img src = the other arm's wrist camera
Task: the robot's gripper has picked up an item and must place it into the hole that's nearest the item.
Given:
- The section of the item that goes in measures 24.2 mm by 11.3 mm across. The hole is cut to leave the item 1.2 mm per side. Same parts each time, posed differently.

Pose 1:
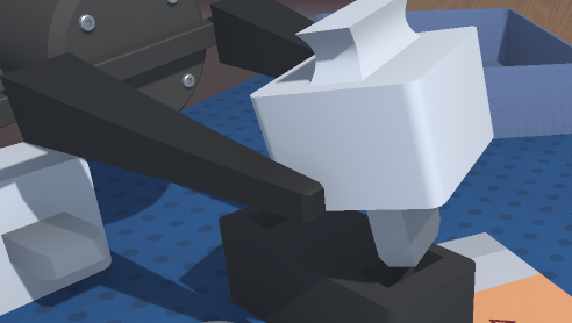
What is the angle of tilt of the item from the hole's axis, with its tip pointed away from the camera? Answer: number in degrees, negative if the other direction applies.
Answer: -1
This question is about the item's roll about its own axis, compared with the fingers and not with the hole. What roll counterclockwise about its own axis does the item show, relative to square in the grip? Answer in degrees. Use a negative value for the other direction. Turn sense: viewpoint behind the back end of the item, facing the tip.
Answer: 16
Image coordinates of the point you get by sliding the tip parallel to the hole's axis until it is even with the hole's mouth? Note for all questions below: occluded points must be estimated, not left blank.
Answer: (413, 272)

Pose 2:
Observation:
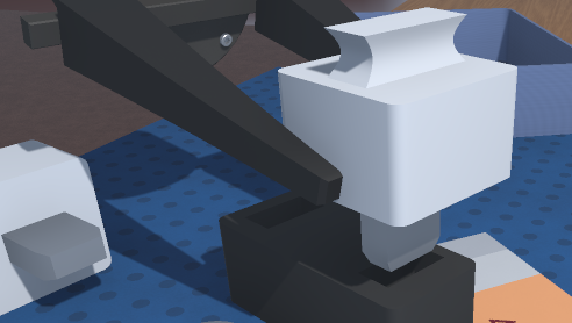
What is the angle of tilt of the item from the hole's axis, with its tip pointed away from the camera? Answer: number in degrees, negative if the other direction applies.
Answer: 0
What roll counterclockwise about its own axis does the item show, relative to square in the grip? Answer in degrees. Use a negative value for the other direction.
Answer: 0
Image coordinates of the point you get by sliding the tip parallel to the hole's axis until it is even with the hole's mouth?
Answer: (402, 264)

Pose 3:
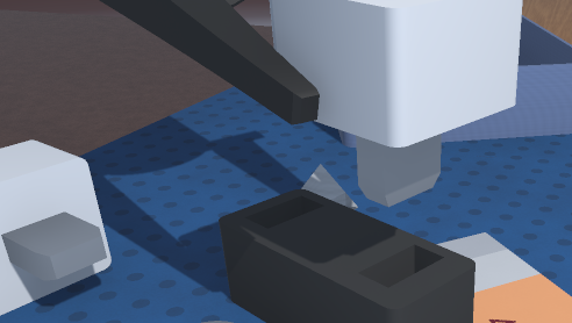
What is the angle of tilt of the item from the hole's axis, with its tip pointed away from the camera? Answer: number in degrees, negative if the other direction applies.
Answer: 0
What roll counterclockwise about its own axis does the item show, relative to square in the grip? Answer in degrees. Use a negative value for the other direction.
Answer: 8
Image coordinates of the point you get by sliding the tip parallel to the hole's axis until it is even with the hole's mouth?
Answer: (401, 266)

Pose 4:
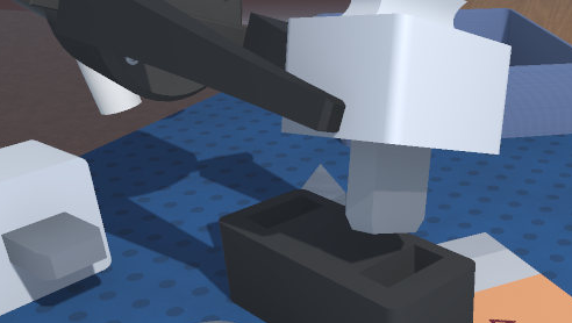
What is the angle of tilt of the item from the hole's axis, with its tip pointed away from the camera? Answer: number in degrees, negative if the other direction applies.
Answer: -20
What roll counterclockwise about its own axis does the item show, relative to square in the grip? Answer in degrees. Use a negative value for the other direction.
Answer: -5
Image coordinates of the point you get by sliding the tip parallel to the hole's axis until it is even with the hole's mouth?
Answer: (385, 265)
